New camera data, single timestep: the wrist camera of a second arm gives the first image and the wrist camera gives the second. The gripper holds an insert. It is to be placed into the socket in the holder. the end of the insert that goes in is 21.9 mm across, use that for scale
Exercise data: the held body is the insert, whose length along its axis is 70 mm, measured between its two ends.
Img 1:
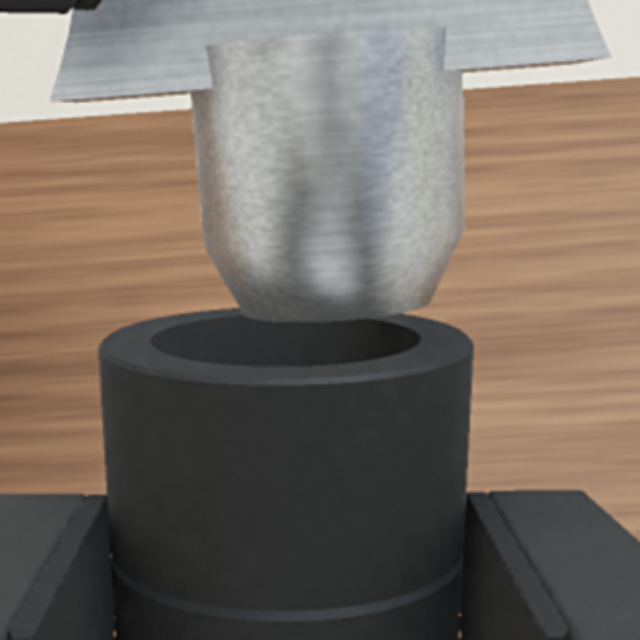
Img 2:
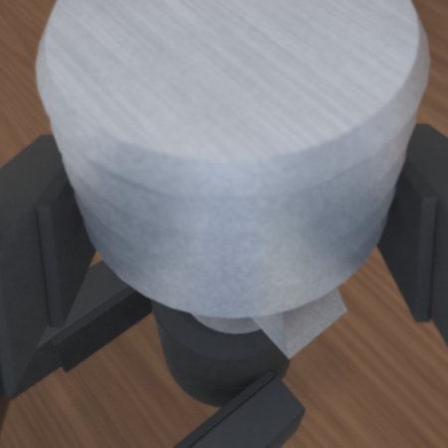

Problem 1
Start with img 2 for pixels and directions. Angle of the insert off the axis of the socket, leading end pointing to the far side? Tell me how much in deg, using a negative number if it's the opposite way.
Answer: -4
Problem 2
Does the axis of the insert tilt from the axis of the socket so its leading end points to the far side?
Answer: No
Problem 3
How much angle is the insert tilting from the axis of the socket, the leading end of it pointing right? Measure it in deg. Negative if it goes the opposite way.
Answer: 1
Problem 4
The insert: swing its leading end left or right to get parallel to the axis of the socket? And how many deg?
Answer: Left, 1°
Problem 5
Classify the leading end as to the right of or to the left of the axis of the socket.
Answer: Right
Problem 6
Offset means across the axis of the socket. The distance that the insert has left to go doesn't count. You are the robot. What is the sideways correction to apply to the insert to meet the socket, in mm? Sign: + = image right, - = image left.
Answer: -2 mm
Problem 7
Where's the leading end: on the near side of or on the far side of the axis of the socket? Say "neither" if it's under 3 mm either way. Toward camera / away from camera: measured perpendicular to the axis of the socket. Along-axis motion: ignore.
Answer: Near side
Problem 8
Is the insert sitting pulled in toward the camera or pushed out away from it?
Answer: Pulled in toward the camera, 4 mm.
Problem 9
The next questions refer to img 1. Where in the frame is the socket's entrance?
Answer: (285, 337)
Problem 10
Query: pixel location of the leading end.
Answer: (336, 306)
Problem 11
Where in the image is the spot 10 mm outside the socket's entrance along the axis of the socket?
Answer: (284, 219)
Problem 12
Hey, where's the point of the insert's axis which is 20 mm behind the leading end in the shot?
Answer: (323, 54)
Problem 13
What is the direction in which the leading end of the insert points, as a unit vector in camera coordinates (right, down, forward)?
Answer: [0.07, 0.94, 0.34]
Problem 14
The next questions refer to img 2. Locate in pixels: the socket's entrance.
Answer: (226, 281)
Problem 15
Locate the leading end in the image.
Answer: (236, 294)
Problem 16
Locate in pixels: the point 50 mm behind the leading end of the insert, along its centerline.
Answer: (231, 129)
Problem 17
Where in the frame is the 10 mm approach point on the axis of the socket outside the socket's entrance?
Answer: (226, 260)
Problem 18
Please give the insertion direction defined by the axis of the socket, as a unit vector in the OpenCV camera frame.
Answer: [0.04, 0.59, 0.80]
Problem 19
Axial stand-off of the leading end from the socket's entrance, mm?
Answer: 3 mm
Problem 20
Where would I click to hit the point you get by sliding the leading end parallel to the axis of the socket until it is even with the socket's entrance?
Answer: (236, 300)
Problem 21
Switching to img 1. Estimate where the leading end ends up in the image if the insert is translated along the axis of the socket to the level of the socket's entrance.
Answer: (336, 339)
